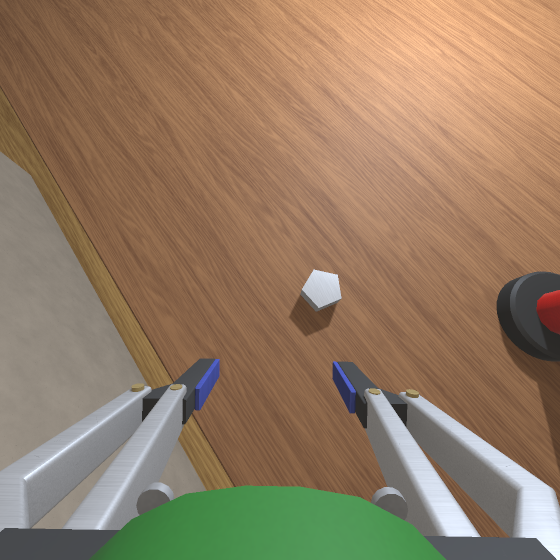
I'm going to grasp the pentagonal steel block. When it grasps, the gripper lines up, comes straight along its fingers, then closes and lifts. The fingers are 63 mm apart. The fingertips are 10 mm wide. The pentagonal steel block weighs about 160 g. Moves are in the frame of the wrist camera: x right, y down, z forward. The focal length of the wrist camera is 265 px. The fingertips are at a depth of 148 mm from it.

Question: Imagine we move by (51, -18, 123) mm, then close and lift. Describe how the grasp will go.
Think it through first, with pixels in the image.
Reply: Open fingertips: (296, 310) and (358, 311)
Their height above the table: 8 mm
Way in: clear.
The fingers overlap it by 10 mm from their tips.
They only catch its edge, so the first finger pushes it aside.
Answer: A finger catches its edge, and pushes it aside.
